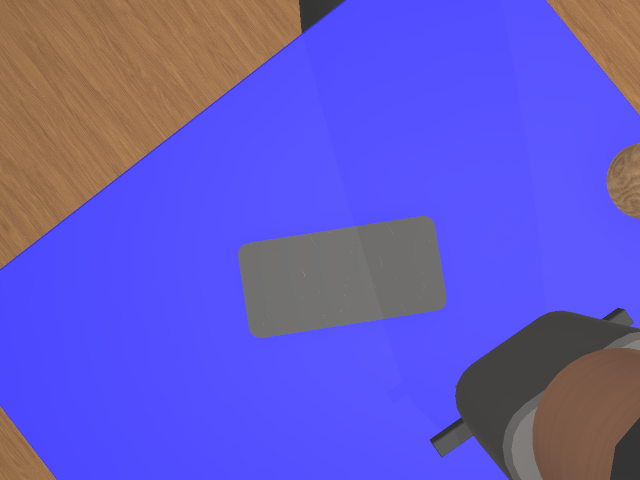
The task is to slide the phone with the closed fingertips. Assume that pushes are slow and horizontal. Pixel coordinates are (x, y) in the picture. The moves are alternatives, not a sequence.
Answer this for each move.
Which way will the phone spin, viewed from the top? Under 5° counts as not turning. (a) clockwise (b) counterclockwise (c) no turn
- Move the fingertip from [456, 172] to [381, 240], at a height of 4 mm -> a
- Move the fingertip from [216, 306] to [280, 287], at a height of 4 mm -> c
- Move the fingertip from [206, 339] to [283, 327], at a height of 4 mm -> b
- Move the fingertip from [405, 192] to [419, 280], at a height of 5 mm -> a
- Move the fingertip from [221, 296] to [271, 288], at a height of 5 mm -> c
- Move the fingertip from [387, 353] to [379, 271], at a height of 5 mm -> b
